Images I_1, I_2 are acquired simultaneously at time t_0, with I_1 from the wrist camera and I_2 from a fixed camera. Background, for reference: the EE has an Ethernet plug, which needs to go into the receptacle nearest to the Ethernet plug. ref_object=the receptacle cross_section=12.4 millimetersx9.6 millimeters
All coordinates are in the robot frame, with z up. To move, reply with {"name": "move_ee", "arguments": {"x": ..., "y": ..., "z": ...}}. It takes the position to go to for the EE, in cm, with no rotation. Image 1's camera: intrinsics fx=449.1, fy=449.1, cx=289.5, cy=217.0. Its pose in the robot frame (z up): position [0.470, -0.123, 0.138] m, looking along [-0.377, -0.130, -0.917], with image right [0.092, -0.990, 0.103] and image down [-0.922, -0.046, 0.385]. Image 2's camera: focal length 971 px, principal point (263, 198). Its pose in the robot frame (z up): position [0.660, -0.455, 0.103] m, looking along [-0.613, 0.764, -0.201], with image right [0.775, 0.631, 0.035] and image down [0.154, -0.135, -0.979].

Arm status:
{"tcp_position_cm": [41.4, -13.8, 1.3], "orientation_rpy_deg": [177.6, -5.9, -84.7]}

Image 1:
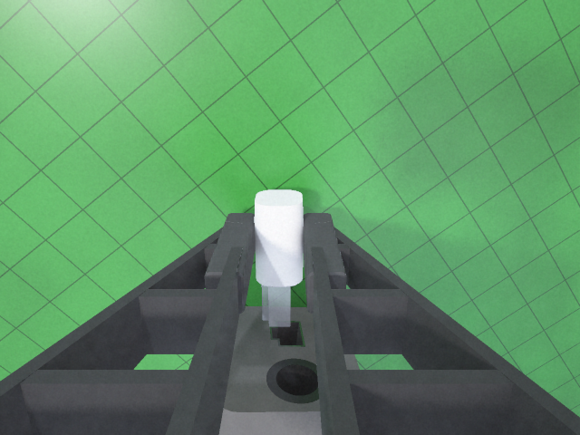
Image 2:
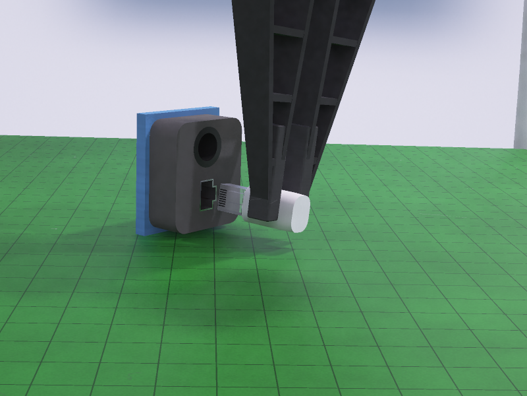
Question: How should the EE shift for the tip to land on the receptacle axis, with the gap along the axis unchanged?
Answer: {"name": "move_ee", "arguments": {"x": 41.4, "y": -14.2, "z": 1.3}}

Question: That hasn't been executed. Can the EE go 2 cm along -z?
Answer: {"name": "move_ee", "arguments": {"x": 41.4, "y": -13.8, "z": -0.7}}
